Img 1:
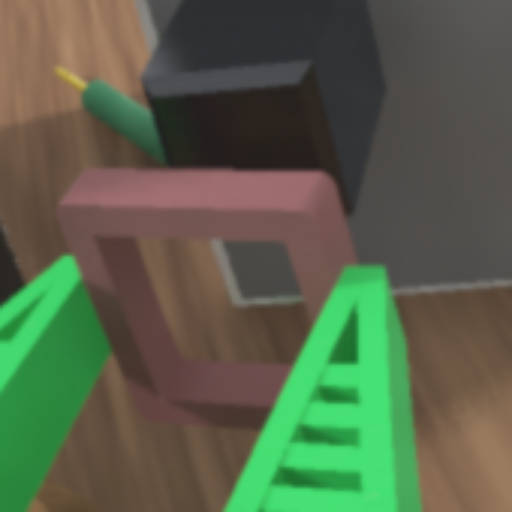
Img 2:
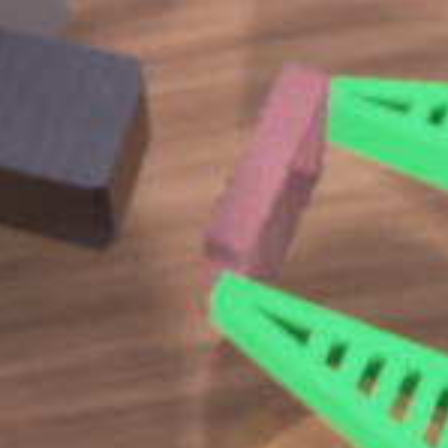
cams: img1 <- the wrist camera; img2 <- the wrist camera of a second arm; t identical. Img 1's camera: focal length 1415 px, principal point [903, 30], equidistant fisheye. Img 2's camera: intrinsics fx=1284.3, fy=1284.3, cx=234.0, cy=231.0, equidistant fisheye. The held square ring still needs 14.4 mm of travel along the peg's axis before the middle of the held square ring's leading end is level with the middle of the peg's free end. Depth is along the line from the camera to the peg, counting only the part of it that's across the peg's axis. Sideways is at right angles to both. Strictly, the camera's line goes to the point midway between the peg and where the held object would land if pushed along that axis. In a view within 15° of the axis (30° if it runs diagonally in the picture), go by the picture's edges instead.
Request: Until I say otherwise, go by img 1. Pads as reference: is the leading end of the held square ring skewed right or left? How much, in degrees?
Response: 0°

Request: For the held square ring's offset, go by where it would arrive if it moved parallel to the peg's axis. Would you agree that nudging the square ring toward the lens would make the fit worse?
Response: No

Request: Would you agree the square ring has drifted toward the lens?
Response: No

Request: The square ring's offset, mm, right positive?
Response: 3.7 mm

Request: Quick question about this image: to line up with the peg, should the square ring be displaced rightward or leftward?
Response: It should be displaced leftward.

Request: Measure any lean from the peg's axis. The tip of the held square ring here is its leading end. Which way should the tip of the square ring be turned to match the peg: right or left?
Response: Left

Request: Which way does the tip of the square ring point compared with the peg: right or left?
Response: Right

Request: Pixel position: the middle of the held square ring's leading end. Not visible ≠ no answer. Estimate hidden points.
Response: [239, 285]

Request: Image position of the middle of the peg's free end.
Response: [243, 156]

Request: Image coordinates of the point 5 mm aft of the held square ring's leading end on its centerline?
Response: [220, 320]

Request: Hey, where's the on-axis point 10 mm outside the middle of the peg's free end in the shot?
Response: [220, 218]

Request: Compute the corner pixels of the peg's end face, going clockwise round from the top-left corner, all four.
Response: [152, 97], [298, 83], [334, 213], [195, 224]

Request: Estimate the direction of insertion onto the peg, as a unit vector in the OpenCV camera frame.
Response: [-0.16, -0.49, 0.86]

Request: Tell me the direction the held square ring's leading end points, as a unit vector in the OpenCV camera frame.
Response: [-0.01, -0.49, 0.87]

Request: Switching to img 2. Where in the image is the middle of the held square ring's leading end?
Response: [246, 191]

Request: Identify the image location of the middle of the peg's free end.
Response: [130, 159]

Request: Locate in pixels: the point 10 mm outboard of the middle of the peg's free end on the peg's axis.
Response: [208, 178]

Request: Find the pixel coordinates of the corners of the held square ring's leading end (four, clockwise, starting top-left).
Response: [288, 56], [283, 157], [207, 317], [200, 234]

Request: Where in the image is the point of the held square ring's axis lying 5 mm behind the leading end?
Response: [283, 206]

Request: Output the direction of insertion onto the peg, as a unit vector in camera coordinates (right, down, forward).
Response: [-0.97, -0.23, 0.11]

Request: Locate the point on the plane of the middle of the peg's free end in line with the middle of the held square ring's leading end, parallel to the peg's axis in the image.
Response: [136, 165]

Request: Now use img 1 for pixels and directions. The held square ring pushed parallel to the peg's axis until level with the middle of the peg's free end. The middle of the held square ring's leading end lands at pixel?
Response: [269, 193]

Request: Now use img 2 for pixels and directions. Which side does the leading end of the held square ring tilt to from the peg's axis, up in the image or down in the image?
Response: up

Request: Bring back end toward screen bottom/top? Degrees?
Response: Toward screen top, 8°
